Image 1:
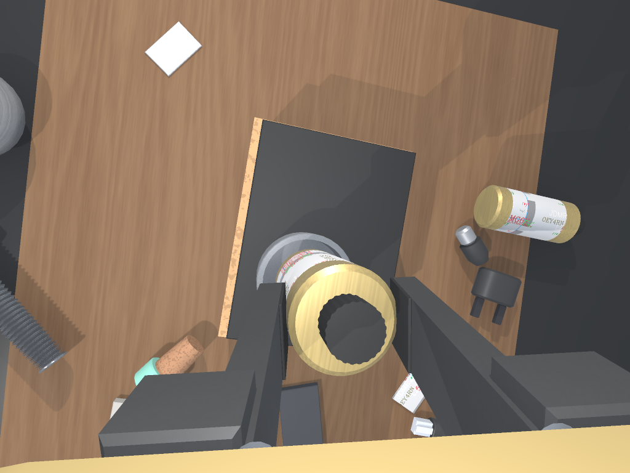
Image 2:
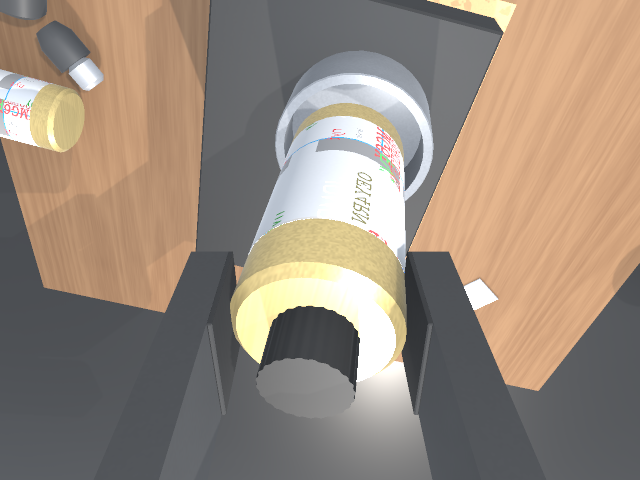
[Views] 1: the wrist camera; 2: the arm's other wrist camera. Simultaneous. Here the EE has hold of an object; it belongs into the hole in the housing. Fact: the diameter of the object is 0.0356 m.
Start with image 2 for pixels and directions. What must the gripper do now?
It's lined up and straight, so guide it straight in.

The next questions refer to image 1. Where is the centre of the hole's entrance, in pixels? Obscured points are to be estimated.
(306, 282)

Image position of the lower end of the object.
(309, 283)

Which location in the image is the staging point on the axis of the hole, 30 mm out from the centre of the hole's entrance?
(316, 294)

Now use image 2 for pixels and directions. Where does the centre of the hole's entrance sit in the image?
(352, 152)

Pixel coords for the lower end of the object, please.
(347, 153)

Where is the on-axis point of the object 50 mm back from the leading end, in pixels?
(329, 252)

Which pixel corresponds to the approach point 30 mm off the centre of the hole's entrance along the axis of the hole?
(344, 203)

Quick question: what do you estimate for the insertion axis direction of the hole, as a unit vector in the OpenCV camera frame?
[0.13, -0.61, 0.78]

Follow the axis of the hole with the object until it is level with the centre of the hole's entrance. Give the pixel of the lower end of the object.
(347, 152)

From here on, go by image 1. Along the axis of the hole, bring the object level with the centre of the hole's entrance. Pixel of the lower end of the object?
(309, 282)
